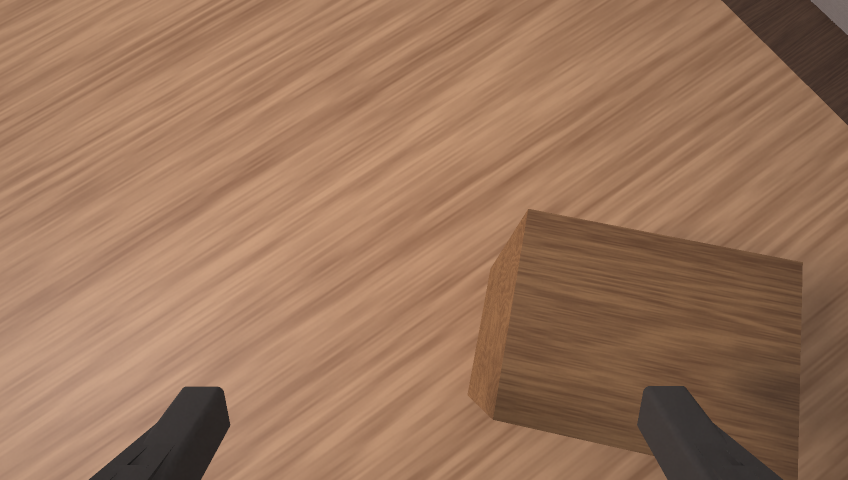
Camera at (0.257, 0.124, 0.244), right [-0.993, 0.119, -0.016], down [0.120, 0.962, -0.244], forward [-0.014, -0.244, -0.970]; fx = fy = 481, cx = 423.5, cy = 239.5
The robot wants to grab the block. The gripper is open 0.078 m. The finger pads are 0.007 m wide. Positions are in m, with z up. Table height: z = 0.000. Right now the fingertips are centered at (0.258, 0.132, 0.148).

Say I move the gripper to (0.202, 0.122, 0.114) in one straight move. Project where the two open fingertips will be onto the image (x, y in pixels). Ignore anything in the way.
(490, 328) and (788, 327)

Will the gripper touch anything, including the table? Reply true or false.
false

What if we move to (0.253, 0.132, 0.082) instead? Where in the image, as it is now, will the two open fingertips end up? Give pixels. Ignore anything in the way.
(326, 386) and (568, 385)

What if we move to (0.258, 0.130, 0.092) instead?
(303, 382) and (560, 382)

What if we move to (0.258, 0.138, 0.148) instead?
(228, 438) and (646, 438)
